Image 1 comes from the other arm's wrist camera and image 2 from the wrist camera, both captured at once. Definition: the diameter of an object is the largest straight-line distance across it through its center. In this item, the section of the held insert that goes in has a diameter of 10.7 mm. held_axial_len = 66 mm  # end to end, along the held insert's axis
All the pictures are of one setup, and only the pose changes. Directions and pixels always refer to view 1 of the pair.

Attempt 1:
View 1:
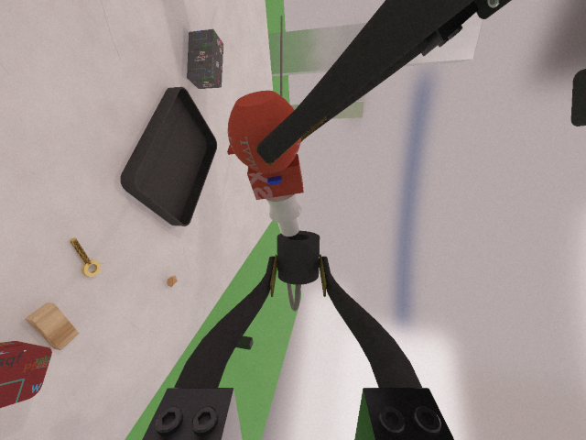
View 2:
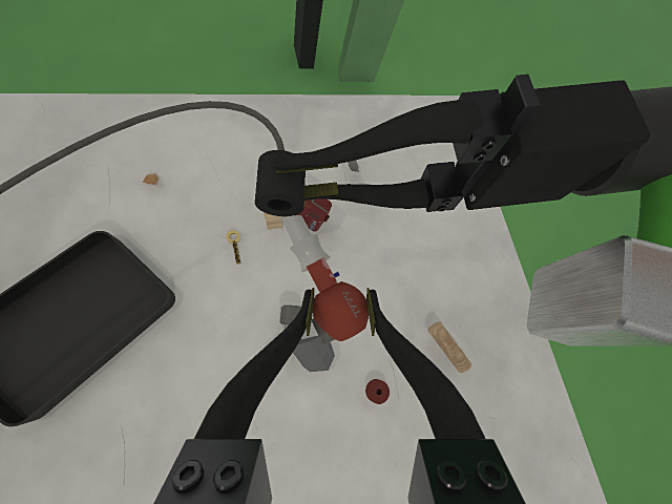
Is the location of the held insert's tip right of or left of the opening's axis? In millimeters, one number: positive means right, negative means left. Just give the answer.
-4.4
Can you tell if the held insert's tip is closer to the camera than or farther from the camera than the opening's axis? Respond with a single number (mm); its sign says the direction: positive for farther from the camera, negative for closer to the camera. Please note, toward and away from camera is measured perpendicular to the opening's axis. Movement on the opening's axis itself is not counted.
-5.9
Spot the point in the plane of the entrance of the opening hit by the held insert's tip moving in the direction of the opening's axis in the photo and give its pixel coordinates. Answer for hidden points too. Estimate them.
(290, 239)

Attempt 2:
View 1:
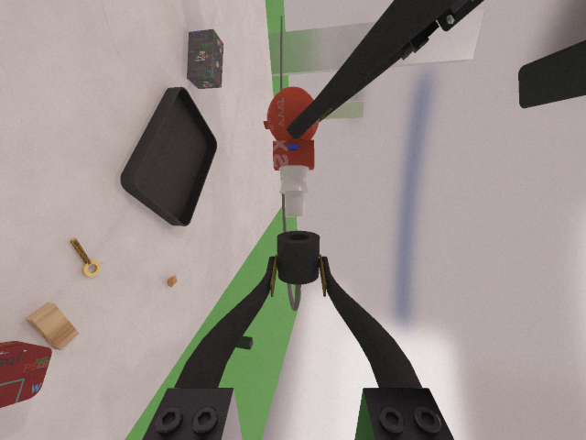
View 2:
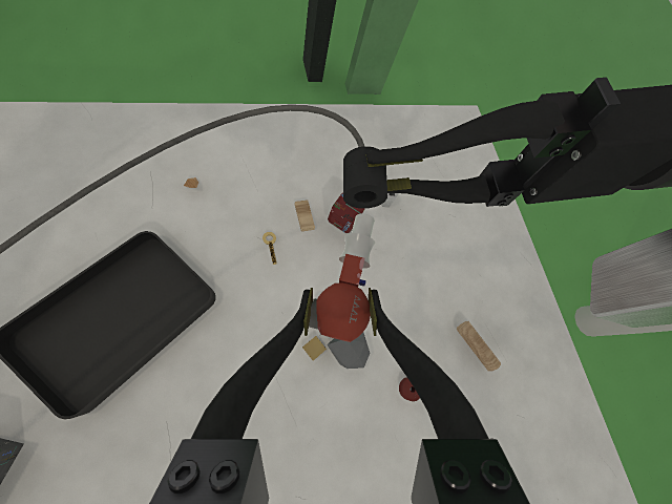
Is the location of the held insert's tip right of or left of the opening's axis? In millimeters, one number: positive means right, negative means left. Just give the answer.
-2.0
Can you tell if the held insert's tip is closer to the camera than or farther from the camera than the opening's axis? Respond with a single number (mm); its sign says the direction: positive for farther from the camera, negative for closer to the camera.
0.1
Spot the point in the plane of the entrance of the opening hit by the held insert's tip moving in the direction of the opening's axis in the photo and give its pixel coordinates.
(294, 236)
